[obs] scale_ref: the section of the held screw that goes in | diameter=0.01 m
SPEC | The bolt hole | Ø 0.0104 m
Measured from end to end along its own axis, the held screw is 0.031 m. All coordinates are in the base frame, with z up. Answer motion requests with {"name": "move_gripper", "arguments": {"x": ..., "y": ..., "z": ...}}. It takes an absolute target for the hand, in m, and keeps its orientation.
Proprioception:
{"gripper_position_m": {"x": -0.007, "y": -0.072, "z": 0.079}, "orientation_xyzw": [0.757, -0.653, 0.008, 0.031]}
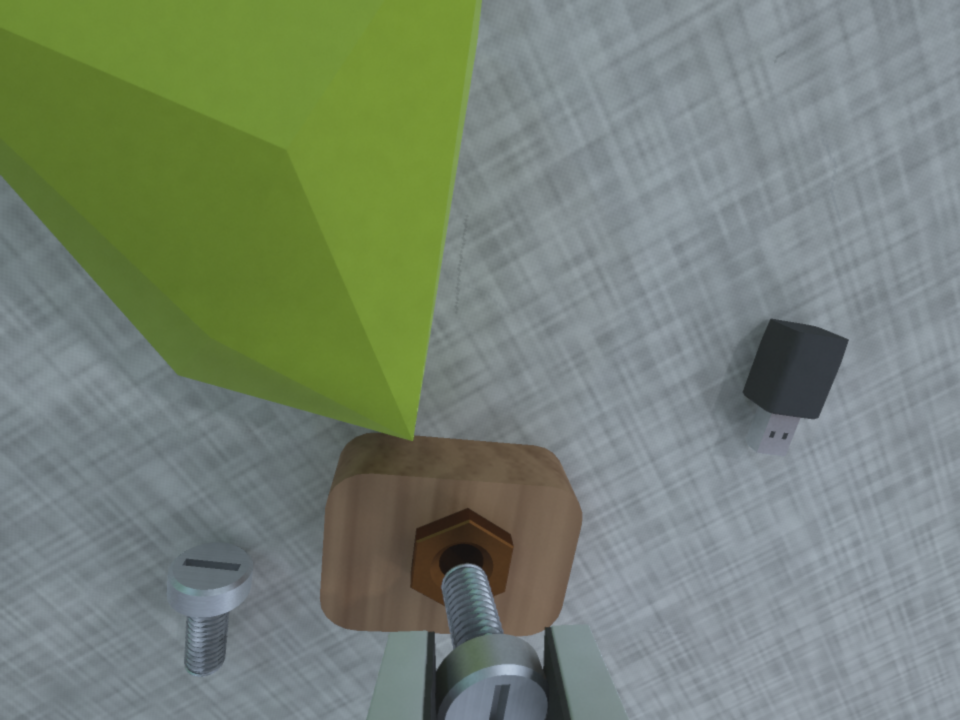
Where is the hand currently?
{"x": -0.007, "y": -0.072, "z": 0.079}
